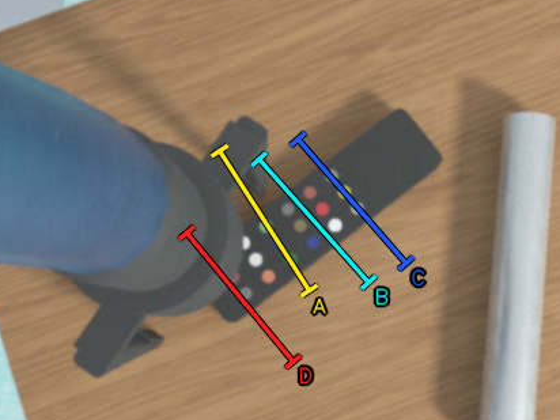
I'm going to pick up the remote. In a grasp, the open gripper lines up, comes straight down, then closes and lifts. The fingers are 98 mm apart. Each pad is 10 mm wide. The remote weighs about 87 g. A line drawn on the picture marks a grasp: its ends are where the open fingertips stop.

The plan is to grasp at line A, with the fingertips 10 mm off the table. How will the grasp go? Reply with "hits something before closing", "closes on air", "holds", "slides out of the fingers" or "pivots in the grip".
holds
